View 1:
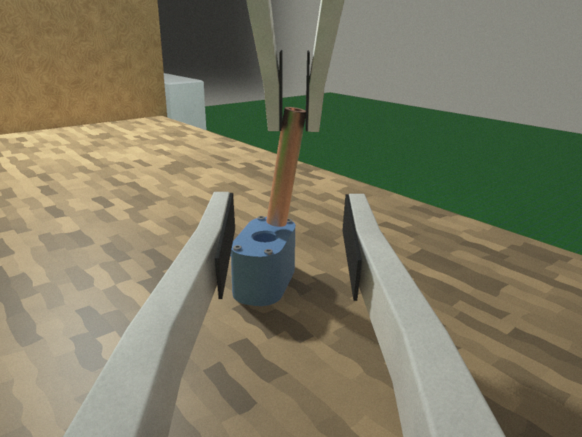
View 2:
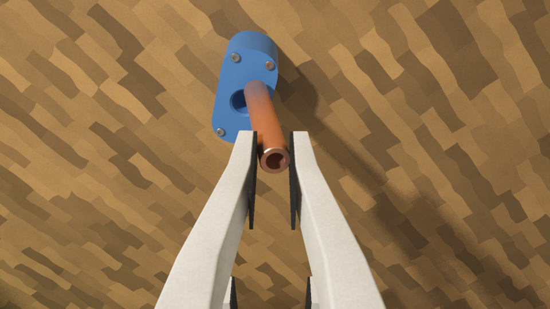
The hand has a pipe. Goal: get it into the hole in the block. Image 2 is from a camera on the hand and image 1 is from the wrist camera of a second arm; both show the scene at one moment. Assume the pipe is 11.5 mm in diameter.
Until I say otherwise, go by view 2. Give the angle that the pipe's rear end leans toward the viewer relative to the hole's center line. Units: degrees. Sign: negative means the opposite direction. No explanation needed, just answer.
+1

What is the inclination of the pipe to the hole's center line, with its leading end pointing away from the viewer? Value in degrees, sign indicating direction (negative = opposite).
+1
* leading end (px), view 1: (276, 222)

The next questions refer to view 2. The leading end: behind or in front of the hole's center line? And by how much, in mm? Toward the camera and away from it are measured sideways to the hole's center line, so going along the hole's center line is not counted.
in front, 9.3 mm

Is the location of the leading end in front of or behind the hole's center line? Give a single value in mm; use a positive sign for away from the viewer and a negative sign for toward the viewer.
-9.3
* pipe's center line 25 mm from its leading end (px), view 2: (262, 113)
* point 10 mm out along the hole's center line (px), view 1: (265, 219)
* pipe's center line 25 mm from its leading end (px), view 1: (283, 180)

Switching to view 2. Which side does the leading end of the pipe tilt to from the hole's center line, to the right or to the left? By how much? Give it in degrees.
left, 9°

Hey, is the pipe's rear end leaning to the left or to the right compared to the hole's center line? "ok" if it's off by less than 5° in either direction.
right
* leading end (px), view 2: (255, 91)
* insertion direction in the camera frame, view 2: [0.00, -0.53, 0.85]
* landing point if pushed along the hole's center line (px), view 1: (276, 230)
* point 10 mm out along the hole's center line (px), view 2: (243, 111)
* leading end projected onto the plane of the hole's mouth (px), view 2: (256, 87)
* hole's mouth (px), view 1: (265, 236)
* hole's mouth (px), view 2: (244, 103)
